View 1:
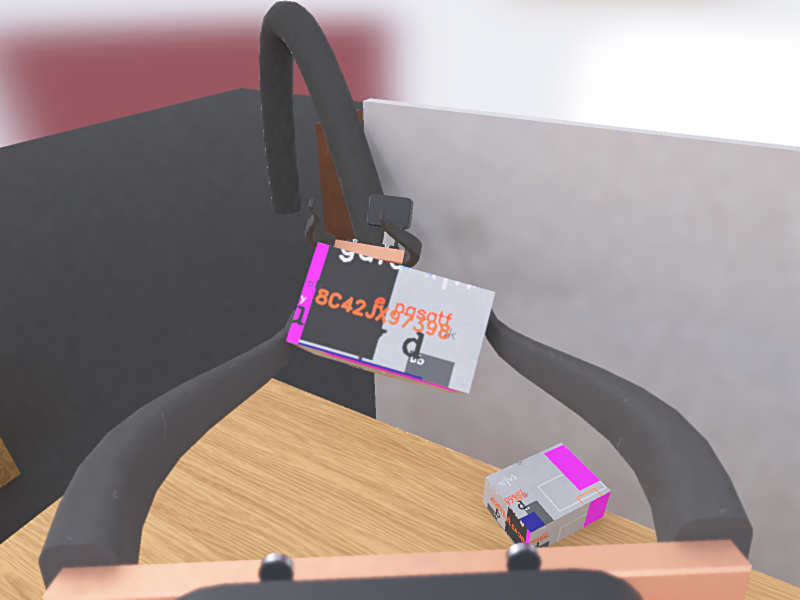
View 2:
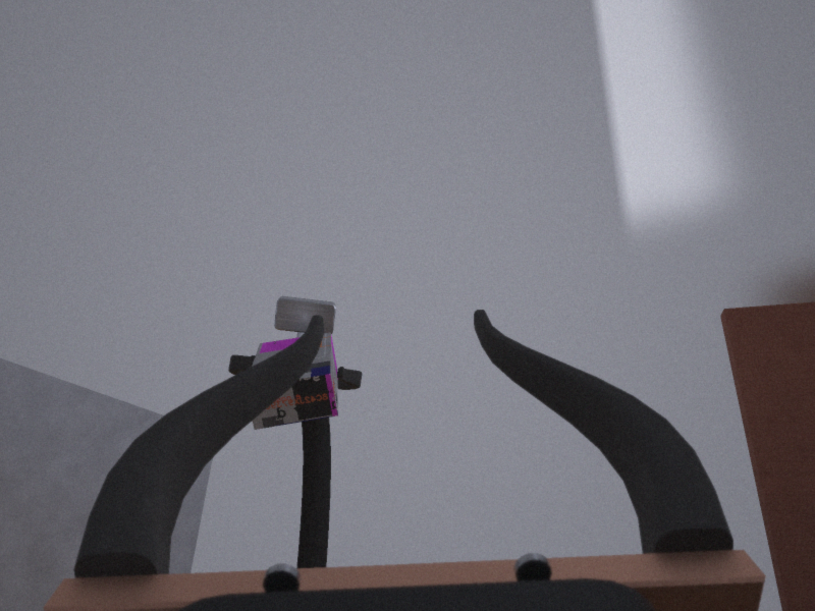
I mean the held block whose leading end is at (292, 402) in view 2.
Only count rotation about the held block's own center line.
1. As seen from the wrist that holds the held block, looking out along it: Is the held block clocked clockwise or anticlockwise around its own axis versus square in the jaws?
clockwise

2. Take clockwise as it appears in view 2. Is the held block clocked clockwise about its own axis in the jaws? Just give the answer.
no

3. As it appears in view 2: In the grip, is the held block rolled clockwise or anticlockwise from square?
anticlockwise
